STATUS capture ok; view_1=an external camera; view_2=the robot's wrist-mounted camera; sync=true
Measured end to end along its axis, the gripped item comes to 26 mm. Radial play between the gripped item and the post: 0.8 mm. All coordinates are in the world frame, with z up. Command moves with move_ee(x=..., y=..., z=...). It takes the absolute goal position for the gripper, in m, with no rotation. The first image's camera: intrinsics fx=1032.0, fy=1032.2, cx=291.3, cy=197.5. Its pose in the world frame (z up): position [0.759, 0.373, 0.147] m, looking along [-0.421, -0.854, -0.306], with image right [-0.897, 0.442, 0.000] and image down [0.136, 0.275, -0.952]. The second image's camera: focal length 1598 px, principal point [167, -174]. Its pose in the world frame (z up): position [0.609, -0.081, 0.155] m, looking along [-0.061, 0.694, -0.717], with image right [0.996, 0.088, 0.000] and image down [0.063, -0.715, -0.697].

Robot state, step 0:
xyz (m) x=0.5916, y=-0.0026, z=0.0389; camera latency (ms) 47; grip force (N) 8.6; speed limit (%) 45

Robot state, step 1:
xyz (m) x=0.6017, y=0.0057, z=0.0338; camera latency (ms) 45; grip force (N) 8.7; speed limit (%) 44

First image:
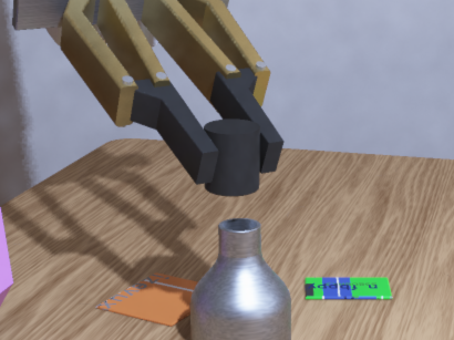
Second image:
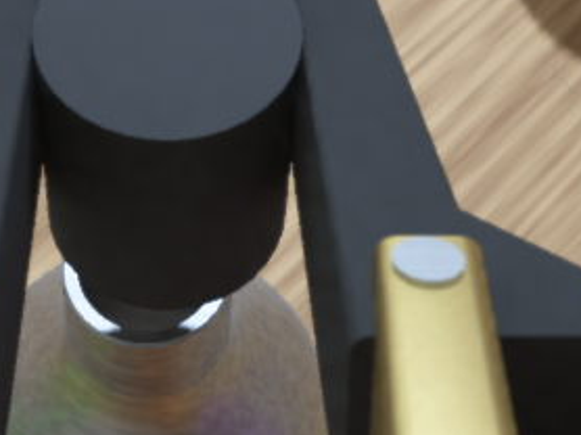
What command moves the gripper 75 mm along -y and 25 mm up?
move_ee(x=0.6017, y=-0.0693, z=0.0588)

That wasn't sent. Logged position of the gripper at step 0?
x=0.5916, y=-0.0026, z=0.0389
